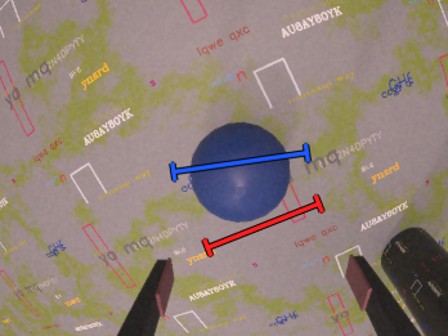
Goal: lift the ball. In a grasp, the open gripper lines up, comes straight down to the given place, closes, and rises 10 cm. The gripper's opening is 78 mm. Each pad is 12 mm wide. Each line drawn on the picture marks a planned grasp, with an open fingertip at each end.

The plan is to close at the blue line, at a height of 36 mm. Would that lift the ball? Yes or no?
Yes
